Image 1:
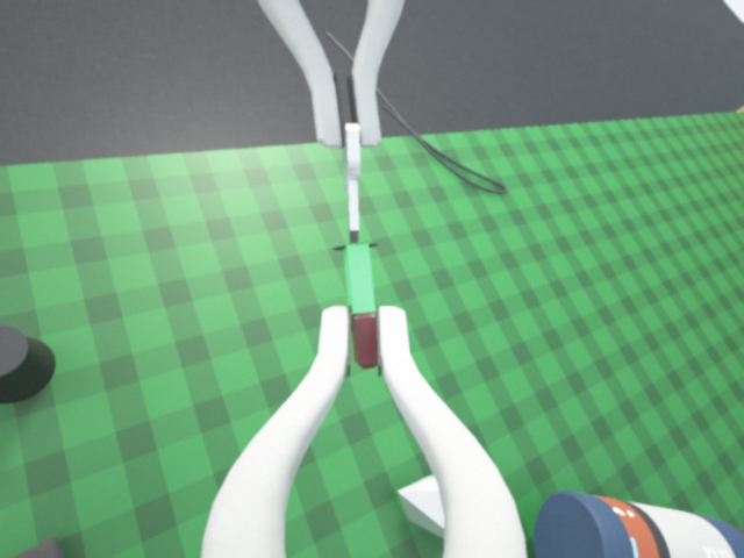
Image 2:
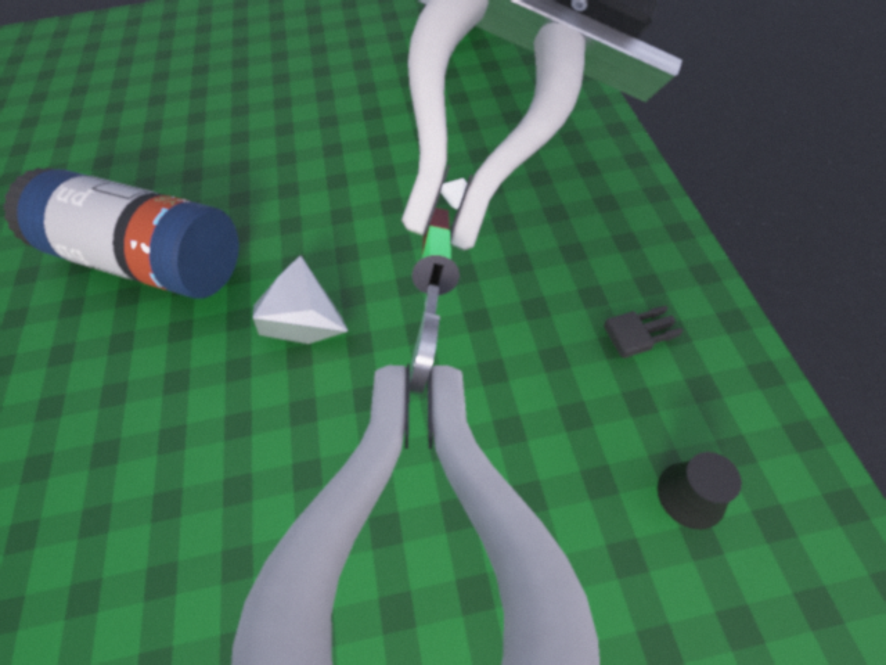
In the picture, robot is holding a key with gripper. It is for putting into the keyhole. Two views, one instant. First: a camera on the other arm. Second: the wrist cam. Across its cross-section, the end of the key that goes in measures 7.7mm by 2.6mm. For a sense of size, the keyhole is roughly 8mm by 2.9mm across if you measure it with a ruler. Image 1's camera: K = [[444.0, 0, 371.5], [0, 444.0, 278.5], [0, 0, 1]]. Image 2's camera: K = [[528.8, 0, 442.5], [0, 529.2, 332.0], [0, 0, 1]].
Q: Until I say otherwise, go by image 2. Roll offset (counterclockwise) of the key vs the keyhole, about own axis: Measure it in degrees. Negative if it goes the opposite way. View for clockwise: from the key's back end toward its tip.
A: 0
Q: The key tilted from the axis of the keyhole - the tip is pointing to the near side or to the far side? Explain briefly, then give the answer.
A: If it were straight, the key would be seen about 33° from end-on
It's seen about 36° from end-on
Its back end leans 36 - 33 = 3° to the far side, so its tip points to the near side
Answer: Near side
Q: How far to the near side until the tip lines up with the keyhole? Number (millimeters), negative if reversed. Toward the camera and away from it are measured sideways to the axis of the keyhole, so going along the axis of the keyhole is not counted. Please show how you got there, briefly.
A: Image 2: tip at (432, 290), keyhole at (435, 275)
Image 1: tip at (353, 242), keyhole at (355, 247)
Let g be the gap along the axis, d the offset away from image 2's camera, and s the offset to the right in image 2
s ≈ -0.9 mm
In image 2 it looks 4.2 mm out along the axis: 0.52 g + 0.86 d = 4.2
In image 1 it looks 1.5 mm out along the axis: 0.99 g - 0.11 d + 0.04 s = 1.5
Solving: g = 2.0 mm, d = 3.7 mm
Answer: 3.7
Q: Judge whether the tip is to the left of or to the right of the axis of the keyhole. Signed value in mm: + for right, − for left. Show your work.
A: Tip at (432, 290), keyhole at (435, 275)
Gap along the axis ≈ 1.9 mm
Pushed straight in, it lands at (432, 286)
Its miss has a component of 3.1 px left
Scale that way ≈ 3.43 px/mm
Offset = 3.1 / 3.43 = 0.9 mm
Answer: -0.9
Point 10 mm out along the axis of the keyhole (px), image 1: (352, 214)
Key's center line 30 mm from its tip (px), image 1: (350, 150)
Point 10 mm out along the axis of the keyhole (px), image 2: (435, 294)
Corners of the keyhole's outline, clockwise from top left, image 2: (433, 262), (443, 264), (437, 288), (427, 286)
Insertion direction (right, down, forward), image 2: [-0.01, -0.60, 0.80]
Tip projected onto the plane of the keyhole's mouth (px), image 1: (354, 248)
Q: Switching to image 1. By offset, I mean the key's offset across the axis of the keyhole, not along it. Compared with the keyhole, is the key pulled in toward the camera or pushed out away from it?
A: Pushed out
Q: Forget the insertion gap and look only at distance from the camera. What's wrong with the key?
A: Too far from the camera.
